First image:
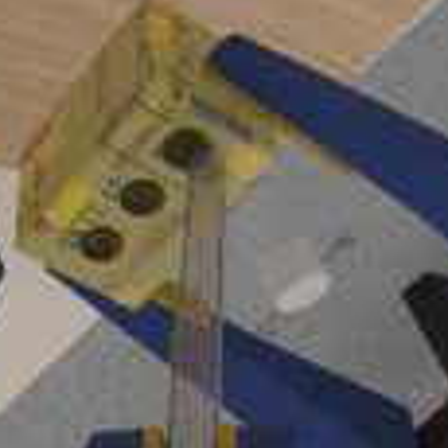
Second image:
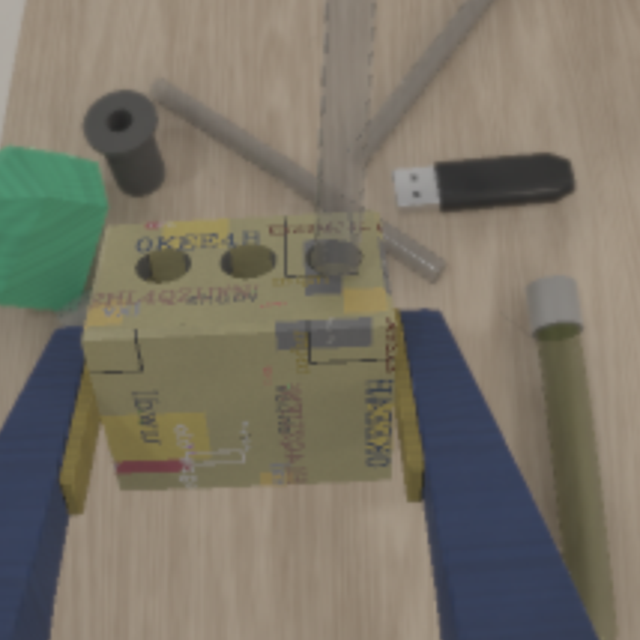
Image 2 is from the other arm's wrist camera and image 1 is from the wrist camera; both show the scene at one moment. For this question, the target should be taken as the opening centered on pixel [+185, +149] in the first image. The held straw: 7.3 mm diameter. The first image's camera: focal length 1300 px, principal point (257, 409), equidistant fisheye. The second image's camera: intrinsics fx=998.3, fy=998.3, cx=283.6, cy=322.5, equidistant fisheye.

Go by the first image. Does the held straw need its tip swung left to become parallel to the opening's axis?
yes
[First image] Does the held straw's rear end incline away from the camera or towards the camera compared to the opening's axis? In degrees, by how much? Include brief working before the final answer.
If it were straight, the held straw would be seen about 36° from end-on
It's seen about 25° from end-on
Its rear end leans 36 - 25 = 11° towards the camera, so its tip points away from the camera
Answer: towards, 11°
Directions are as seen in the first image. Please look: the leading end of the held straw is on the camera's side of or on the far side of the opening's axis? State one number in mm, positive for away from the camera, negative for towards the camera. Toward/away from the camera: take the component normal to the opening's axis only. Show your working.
The first image: tip at (208, 167), opening at (185, 149)
The second image: tip at (335, 265), opening at (334, 256)
Let g be the gap along the axis, d the offset away from the first image's camera, and s the offset to the right in the first image
s ≈ 3.9 mm
In the first image it looks 3.9 mm out along the axis: 0.57 g + 0.82 d - 0.01 s = 3.9
In the second image it looks -1.4 mm out along the axis: 0.8 g - 0.42 d - 0.43 s = -1.4
Solving: g = 2.1 mm, d = 3.3 mm
Answer: 3.3
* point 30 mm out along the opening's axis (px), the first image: (195, 248)
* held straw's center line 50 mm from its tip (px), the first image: (200, 302)
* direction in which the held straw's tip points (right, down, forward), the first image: [-0.01, -0.58, 0.81]
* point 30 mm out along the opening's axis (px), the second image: (328, 91)
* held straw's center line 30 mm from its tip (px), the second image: (346, 80)
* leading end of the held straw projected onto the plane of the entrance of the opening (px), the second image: (336, 276)
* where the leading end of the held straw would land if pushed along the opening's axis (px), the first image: (207, 161)
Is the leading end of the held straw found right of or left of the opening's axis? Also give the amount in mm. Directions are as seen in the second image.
right, 0.3 mm
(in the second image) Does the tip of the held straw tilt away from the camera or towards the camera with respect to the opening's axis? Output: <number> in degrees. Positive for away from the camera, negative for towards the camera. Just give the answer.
-11
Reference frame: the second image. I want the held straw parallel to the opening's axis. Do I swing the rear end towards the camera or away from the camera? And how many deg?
towards, 11°
